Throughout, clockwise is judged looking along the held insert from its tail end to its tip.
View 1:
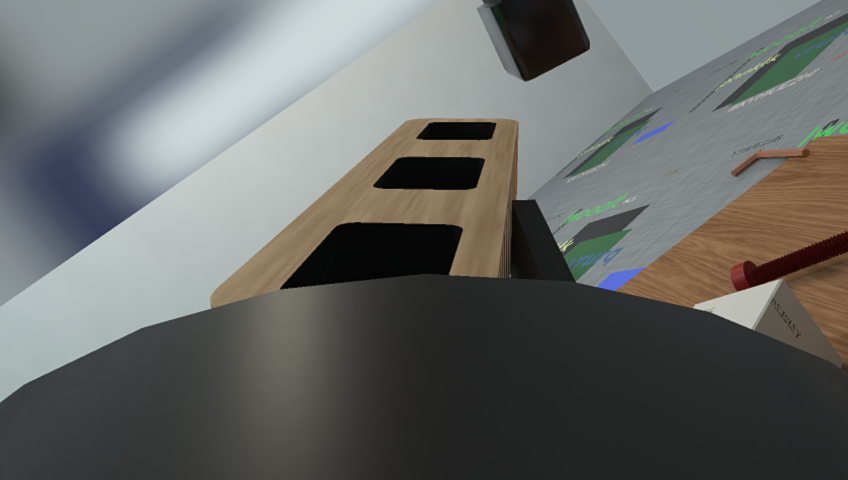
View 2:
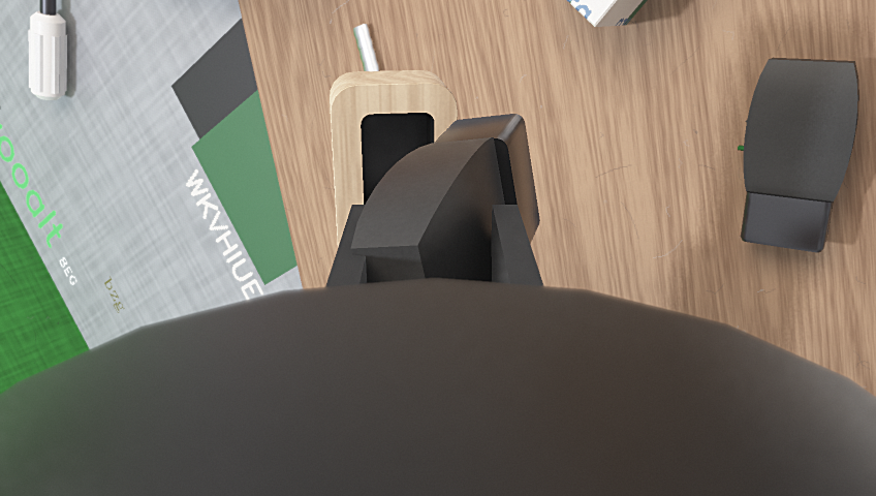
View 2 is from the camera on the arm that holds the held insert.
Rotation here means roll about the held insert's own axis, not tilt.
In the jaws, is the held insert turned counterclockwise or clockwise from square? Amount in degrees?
12° counterclockwise

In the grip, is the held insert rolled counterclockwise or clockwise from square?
Counterclockwise
